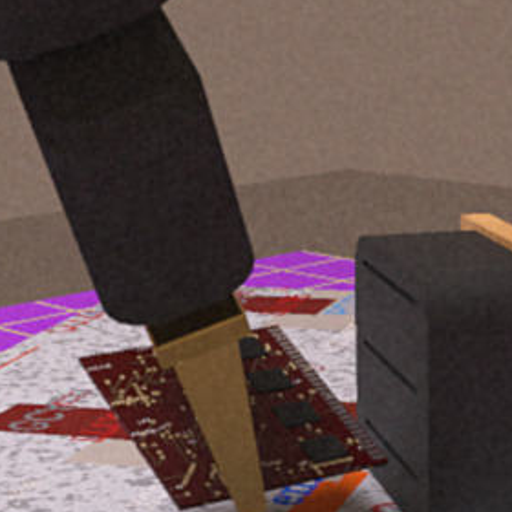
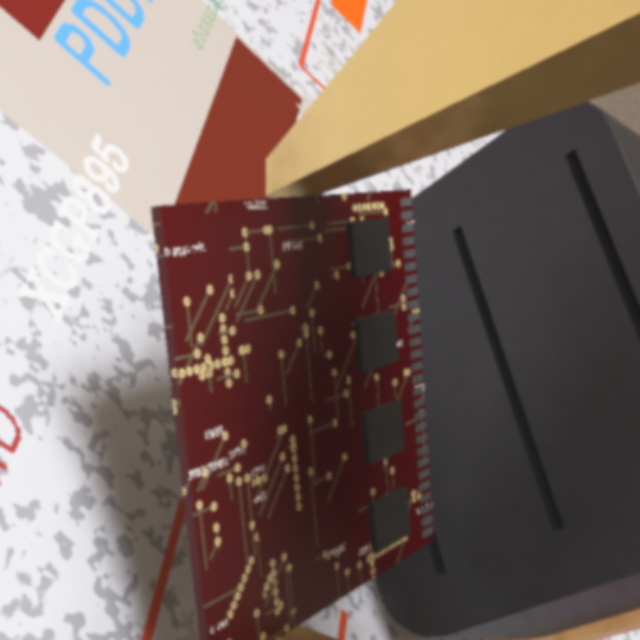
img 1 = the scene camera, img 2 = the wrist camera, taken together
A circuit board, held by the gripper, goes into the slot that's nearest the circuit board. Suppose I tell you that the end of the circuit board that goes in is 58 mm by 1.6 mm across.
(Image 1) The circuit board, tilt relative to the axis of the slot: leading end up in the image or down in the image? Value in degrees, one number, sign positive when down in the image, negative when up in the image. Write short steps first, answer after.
Leading end at (330, 391)
50 mm back along its center line: (164, 423)
If it were straight, that would be at (142, 405)
The difference has a component of 18.9 px down in the image
At about 3.95 px/mm, that's 18.9 / 3.95 = 4.8 mm
Its tail end leans asin(4.8 / 50) = 6° that way, so its leading end points up in the image
Answer: -6
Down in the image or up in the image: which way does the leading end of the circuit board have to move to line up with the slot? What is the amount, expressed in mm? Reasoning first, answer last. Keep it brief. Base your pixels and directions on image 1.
Leading end at (330, 391), slot at (389, 365)
Gap along the axis ≈ 16.2 mm
Pushed straight in, it lands at (389, 387)
Its miss has a component of 22.0 px down in the image
Scale that way ≈ 3.76 px/mm
Offset = 22.0 / 3.76 = 5.9 mm
Answer: up, 5.9 mm
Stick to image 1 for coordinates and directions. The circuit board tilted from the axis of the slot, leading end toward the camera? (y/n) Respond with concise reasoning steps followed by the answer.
If it were straight, the circuit board would be seen about 79° from end-on
It's seen about 58° from end-on
Its tail end leans 79 - 58 = 21° toward the camera, so its leading end points away from the camera
Answer: no
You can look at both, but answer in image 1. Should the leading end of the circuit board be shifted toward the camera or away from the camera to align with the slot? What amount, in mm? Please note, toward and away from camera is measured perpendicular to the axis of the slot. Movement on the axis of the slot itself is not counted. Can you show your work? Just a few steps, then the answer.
Image 1: leading end at (330, 391), slot at (389, 365)
Image 2: leading end at (419, 370), slot at (503, 368)
Let g be the gap along the axis, d the offset away from image 1's camera, and s the offset downward in image 1
s ≈ 5.8 mm
In image 1 it looks 16.0 mm out along the axis: 0.97 g + 0.23 d = 16.0
In image 2 it looks 12.3 mm out along the axis: 0.56 g + 0.7 d + 0.45 s = 12.3
Solving: g = 16.3 mm, d = 0.8 mm
Answer: toward, 0.8 mm
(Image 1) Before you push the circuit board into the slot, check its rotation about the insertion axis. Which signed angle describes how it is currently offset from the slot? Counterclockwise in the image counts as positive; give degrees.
-27°
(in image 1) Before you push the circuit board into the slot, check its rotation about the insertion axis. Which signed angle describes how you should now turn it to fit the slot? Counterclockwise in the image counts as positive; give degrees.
+27°
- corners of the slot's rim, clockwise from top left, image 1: (364, 338), (416, 388), (416, 396), (364, 345)
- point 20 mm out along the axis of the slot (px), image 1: (315, 370)
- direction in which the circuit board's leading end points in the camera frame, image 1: [0.83, -0.09, 0.55]
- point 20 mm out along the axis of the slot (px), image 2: (433, 346)
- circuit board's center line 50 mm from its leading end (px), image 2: (235, 434)
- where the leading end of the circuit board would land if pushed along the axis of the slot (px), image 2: (475, 386)
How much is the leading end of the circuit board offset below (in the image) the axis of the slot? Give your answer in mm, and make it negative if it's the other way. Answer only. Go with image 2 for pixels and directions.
4.3
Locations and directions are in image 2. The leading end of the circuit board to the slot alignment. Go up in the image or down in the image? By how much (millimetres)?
up, 4.3 mm
